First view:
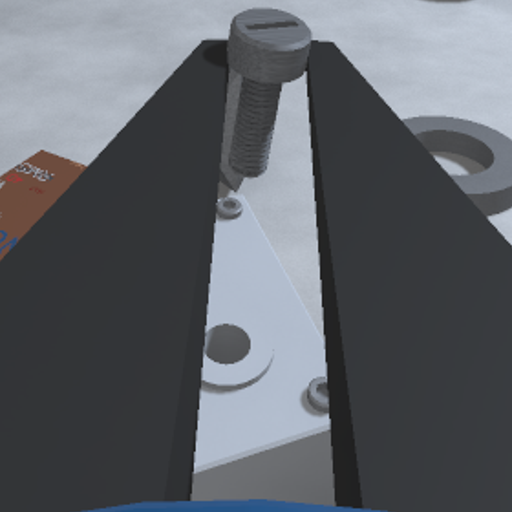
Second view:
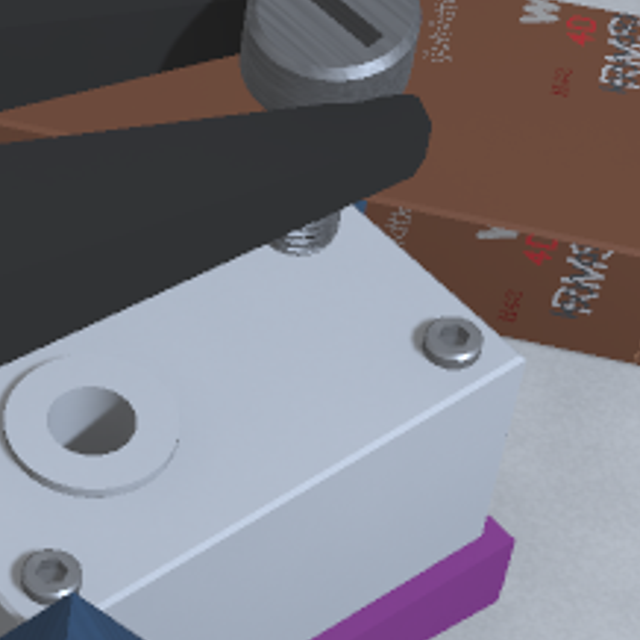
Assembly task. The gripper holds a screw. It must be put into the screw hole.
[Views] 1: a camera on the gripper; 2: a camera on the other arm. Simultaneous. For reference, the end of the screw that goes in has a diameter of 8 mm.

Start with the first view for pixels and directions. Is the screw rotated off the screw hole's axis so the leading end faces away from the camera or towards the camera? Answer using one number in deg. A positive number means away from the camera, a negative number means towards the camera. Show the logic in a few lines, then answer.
Leading end at (247, 165)
30 mm back along its center line: (270, 36)
If it were straight, that would be at (252, 31)
The difference has a component of 3.1 px towards the camera
At about 2.44 px/mm, that's 3.1 / 2.44 = 1.3 mm
Its rear end leans asin(1.3 / 30) = 2° that way, so its leading end points away from the camera
Final answer: +2
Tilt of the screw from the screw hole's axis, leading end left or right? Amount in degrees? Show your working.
Leading end at (247, 165)
30 mm back along its center line: (270, 36)
If it were straight, that would be at (252, 31)
The difference has a component of 17.5 px right
At about 5.37 px/mm, that's 17.5 / 5.37 = 3.3 mm
Its rear end leans asin(3.3 / 30) = 6° that way, so its leading end points left
Final answer: Left, 6°
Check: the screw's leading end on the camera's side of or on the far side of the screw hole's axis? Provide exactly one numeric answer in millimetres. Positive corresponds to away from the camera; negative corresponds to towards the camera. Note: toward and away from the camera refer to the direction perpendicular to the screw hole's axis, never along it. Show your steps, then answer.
The first view: leading end at (247, 165), screw hole at (226, 343)
The second view: leading end at (296, 224), screw hole at (91, 420)
Let g be the gap along the axis, d the offset away from the first view's camera, and s the offset to the right in the first view
s ≈ 2.8 mm
In the first view it looks 32.0 mm out along the axis: 0.67 g + 0.74 d - 0.01 s = 32.0
In the second view it looks 18.0 mm across the axis (right is positive): 0.94 d + 0.35 s = 18.0
Solving: g = 27.8 mm, d = 18.1 mm
Final answer: +18.1
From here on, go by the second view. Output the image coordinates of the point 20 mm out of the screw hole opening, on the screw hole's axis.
(102, 293)
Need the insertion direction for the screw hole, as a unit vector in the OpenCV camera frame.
[0.09, 0.59, 0.81]
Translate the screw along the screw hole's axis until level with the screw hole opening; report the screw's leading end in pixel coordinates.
(268, 405)
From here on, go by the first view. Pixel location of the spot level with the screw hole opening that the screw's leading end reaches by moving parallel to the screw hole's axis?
(242, 273)
